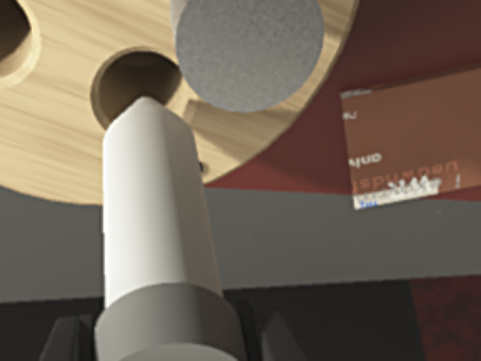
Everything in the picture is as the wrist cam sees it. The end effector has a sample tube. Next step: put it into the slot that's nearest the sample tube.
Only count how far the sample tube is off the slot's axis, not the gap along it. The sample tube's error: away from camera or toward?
Toward the camera.

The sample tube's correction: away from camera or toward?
Away from the camera.
